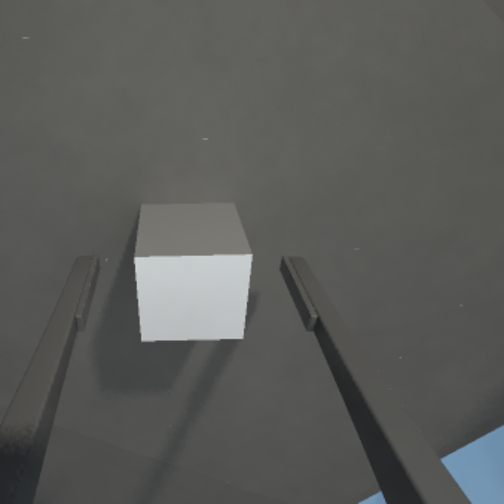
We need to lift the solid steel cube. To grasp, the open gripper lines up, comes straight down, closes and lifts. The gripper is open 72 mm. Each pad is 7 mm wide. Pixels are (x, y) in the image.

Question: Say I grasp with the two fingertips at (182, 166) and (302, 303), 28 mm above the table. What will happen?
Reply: It slips out as the fingers close.
